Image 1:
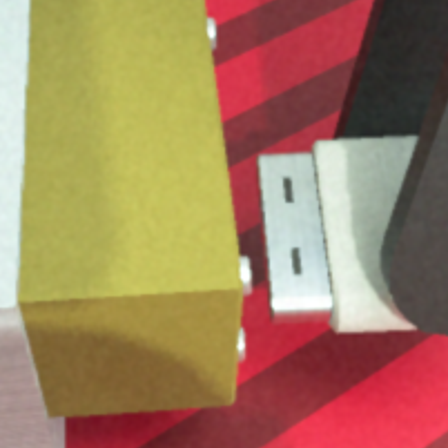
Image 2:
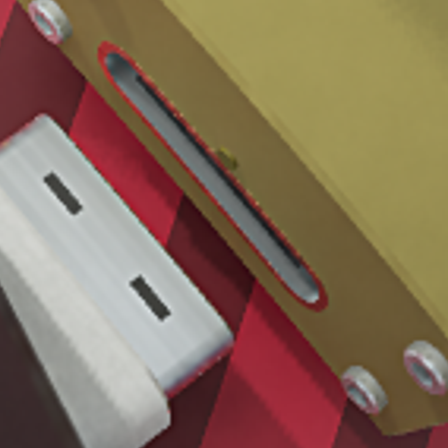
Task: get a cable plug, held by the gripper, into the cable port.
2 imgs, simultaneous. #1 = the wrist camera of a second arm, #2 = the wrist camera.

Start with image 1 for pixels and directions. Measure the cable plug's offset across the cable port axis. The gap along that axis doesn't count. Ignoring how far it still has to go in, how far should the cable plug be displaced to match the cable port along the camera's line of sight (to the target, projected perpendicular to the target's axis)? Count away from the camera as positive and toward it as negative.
-4 mm
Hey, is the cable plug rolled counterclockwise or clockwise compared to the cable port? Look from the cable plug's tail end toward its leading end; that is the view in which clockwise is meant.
counterclockwise
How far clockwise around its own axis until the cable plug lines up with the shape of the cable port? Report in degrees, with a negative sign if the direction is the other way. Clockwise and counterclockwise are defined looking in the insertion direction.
+6.8
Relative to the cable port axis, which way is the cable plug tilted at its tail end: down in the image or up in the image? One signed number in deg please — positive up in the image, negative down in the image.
-0.8
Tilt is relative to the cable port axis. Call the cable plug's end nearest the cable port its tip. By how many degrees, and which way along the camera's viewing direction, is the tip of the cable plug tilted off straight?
2.5° away from the camera
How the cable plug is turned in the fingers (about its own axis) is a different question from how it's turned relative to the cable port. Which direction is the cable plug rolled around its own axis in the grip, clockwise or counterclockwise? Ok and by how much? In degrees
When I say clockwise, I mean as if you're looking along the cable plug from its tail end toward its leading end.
counterclockwise, 30.3 degrees
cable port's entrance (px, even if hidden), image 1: (218, 208)
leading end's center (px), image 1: (263, 236)
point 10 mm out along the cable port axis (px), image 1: (292, 204)
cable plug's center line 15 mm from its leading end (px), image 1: (372, 230)
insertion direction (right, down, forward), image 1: [-1.00, 0.06, -0.03]
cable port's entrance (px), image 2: (212, 176)
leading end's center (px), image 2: (137, 229)
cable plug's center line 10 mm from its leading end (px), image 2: (45, 298)
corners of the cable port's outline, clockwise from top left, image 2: (112, 43), (326, 293), (305, 305), (101, 67)
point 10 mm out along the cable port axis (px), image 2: (122, 251)
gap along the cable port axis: 6 mm
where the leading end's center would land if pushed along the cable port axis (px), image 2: (190, 184)
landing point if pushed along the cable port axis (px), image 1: (217, 238)
